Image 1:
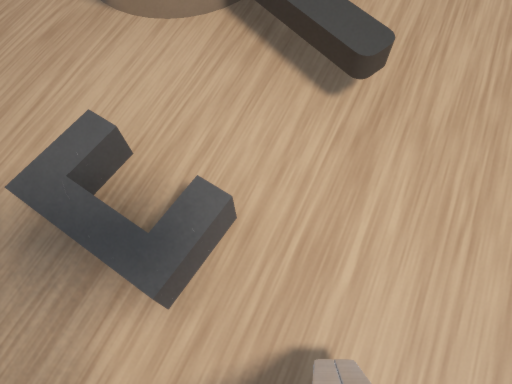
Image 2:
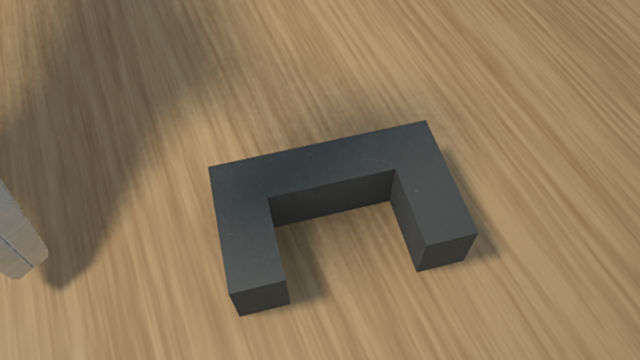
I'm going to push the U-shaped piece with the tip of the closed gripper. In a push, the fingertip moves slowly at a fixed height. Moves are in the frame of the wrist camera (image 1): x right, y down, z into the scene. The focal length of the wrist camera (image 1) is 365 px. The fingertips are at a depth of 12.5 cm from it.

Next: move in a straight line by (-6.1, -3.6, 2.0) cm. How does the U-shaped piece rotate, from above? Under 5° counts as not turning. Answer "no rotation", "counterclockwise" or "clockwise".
no rotation
